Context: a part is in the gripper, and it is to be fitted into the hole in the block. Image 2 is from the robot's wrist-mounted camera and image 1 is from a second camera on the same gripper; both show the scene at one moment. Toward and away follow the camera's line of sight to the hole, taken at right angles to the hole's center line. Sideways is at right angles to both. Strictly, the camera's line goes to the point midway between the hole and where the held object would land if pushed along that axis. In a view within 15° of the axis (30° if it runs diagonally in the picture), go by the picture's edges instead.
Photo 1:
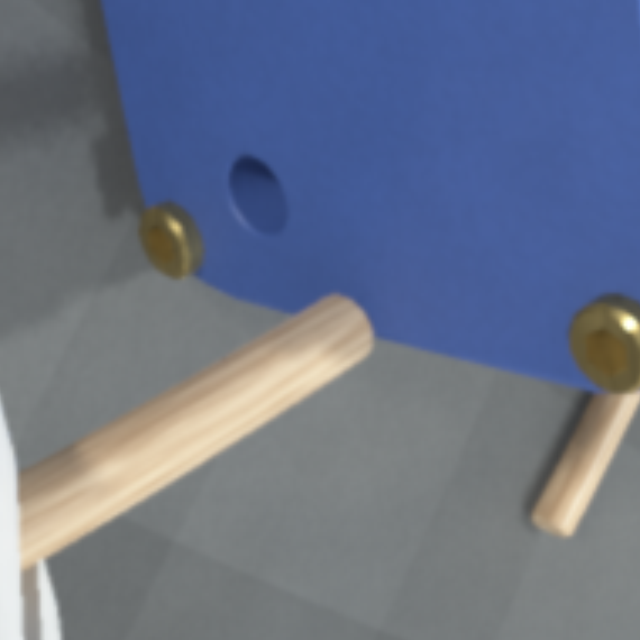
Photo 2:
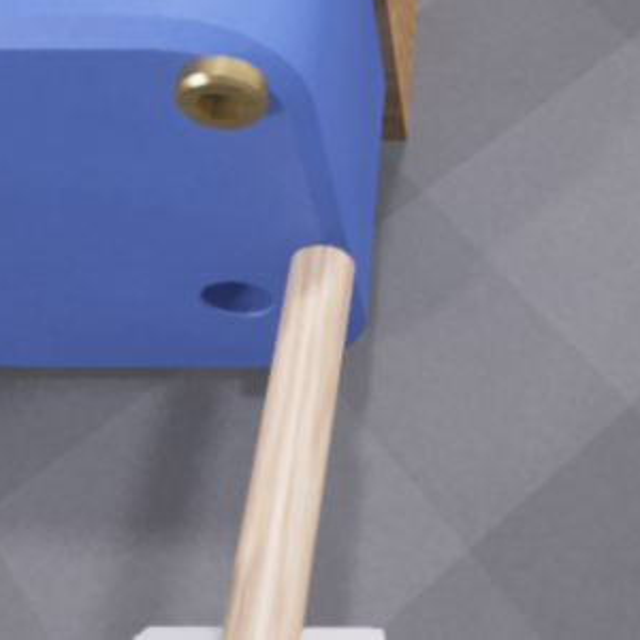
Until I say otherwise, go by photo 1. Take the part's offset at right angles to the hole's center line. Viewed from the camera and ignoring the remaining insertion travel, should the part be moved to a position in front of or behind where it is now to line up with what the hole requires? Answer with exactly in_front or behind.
behind

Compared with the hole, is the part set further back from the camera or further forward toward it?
Further forward

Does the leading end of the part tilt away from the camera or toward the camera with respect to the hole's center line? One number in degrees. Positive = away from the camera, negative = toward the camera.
5.5
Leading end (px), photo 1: [347, 325]
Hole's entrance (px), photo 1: [255, 196]
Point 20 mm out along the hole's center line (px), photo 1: [38, 298]
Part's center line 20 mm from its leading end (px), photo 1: [150, 446]
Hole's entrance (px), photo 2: [238, 299]
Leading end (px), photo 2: [323, 259]
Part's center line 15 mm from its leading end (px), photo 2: [296, 425]
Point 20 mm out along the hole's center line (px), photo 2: [202, 527]
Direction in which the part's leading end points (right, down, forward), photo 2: [0.04, -0.73, 0.68]
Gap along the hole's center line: 0.4 mm
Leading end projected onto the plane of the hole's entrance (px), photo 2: [324, 256]
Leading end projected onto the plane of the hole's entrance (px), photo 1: [351, 323]

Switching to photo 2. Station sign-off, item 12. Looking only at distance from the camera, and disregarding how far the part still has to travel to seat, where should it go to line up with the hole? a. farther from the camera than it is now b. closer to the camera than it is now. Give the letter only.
a

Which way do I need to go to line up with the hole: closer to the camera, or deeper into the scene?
Deeper into the scene.
